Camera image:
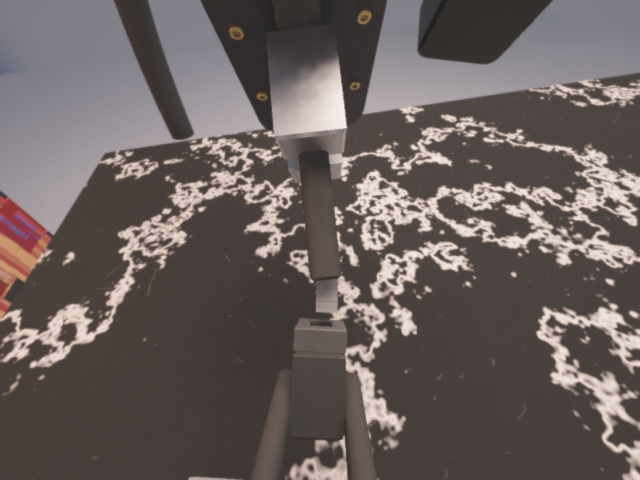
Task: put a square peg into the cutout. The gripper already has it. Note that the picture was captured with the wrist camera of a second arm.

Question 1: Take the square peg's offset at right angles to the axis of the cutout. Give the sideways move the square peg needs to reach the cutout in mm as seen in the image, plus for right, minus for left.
-2 mm
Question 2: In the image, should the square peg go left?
Yes
